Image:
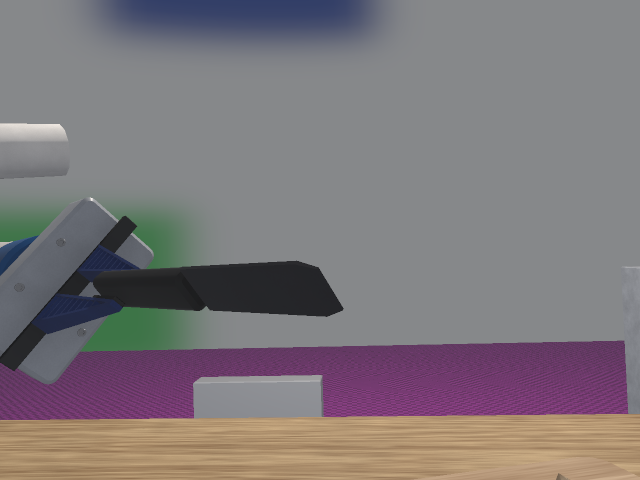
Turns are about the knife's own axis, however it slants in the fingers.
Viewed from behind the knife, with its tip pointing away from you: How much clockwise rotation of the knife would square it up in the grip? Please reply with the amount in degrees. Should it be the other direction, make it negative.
+11

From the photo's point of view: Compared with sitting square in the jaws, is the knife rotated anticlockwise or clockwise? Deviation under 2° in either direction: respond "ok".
Clockwise

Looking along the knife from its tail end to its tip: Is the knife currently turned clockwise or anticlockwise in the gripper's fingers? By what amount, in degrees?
Anticlockwise, 11°

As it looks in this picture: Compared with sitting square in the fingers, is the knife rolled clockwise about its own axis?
Yes
